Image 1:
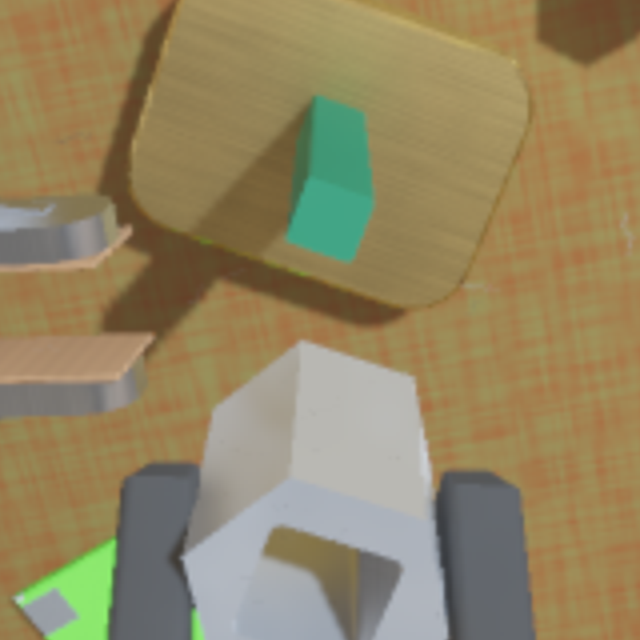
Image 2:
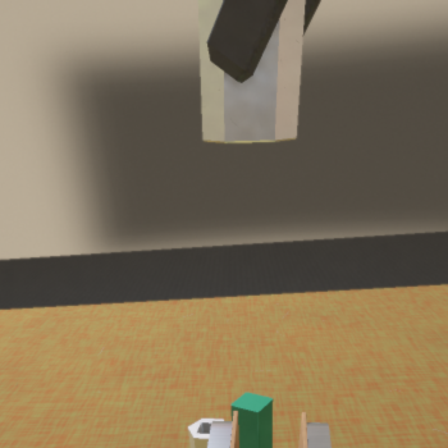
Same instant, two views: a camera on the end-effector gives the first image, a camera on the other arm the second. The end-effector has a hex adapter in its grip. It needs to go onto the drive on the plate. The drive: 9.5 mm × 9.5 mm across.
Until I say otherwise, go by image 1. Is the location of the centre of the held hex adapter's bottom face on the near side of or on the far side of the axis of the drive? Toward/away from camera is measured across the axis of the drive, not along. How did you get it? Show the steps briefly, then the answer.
Image 1: leading end at [323, 442], drive at [330, 220]
Image 2: leading end at [249, 140], drive at [251, 401]
Let g be the gap along the axis, d the offset away from image 1's camera, and s the offset to the right in image 1
s ≈ -0.5 mm
In image 1 it looks 19.3 mm out along the axis: 0.29 g + 0.96 d = 19.3
In image 2 it looks 55.9 mm out along the axis: 0.88 g - 0.09 d + 0.46 s = 55.9
Solving: g = 63.9 mm, d = 0.8 mm
Final answer: Far side

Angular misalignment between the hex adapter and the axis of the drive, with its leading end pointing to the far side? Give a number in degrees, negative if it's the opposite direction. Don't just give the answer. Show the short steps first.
If it were straight, the hex adapter would be seen about 26° from end-on
It's seen about 29° from end-on
Its tail end leans 29 - 26 = 3° to the far side, so its leading end points to the near side
Final answer: -3

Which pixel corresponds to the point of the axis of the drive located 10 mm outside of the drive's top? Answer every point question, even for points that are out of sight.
[330, 243]

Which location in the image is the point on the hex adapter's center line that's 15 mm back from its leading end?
[319, 537]

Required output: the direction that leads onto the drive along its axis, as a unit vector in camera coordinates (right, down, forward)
[0.01, -0.33, 0.94]

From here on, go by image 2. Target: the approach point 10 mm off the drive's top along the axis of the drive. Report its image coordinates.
[251, 370]

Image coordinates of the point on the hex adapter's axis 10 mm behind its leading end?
[250, 80]

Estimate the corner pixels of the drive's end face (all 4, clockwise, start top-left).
[229, 405], [246, 391], [273, 398], [258, 412]

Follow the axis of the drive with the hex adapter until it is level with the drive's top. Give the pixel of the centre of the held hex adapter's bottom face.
[254, 402]

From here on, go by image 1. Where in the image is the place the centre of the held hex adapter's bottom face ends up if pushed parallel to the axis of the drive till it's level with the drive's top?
[326, 227]

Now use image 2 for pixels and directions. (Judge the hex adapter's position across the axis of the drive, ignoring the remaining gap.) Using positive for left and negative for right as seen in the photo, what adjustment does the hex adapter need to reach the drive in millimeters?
+0.8 mm

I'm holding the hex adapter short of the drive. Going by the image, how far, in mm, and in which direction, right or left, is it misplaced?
0.8 mm, right
